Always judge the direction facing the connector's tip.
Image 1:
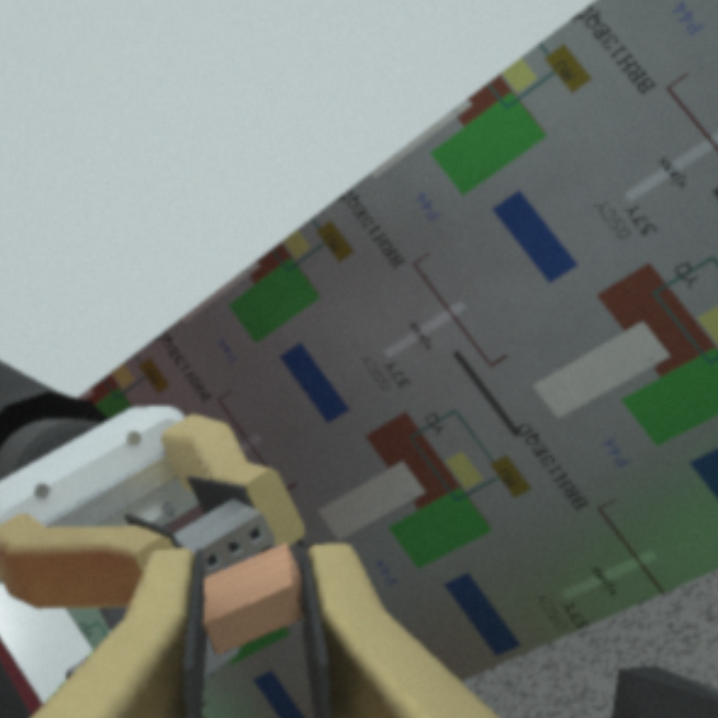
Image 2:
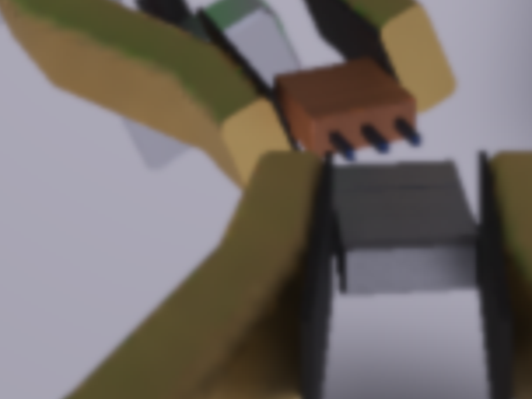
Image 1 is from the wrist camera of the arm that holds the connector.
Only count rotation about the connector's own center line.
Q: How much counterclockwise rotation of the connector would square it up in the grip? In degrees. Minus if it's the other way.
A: 22
